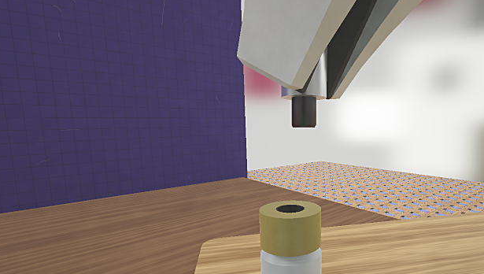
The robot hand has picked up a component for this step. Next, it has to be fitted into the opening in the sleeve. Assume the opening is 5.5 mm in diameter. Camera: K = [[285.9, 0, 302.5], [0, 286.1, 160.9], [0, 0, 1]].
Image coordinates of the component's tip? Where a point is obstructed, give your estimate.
(303, 127)
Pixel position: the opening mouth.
(290, 208)
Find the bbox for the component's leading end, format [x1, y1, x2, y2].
[292, 127, 314, 127]
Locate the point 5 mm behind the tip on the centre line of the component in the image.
(303, 103)
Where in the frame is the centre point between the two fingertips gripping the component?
(291, 83)
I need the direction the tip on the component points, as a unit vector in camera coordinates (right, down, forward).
[-0.01, 1.00, 0.09]
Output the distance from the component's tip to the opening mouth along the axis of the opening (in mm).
15.8 mm
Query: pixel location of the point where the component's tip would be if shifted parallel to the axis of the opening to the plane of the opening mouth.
(304, 201)
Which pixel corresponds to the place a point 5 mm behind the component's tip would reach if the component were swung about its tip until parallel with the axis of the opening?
(303, 103)
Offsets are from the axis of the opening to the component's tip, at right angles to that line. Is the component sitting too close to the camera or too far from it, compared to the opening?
Too far
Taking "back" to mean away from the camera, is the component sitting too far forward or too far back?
too far back
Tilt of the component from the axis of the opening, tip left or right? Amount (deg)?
Left, 1°
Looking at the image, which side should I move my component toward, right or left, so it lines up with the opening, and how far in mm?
Left, 3.0 mm
